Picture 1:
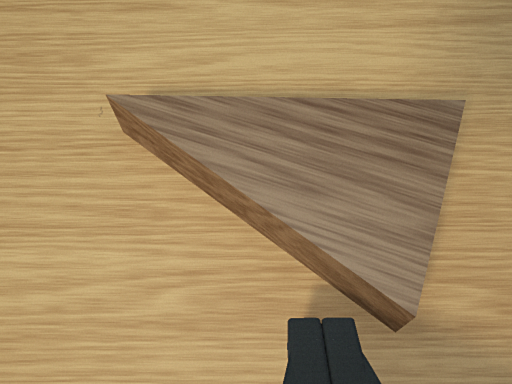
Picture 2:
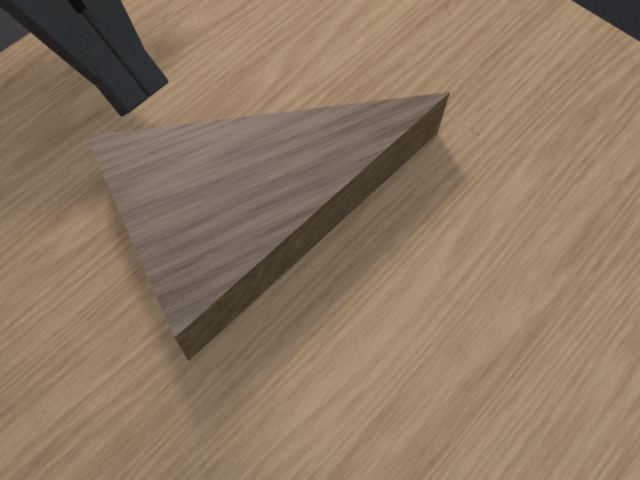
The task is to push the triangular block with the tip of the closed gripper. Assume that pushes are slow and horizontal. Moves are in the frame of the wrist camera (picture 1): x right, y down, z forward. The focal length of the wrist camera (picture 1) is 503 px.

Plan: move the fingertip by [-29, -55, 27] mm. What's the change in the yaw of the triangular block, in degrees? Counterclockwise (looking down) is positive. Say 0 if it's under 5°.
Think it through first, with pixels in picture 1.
The push goes from [320, 334] to [219, 141].
In picture 1, it goes mostly up.
The center of mass is at [318, 177]. Projected to the push's height, it's at [319, 172].
The push's line passes left of the center of mass.
Pushing up, left of the center of mass, turns it clockwise.
Answer: -16
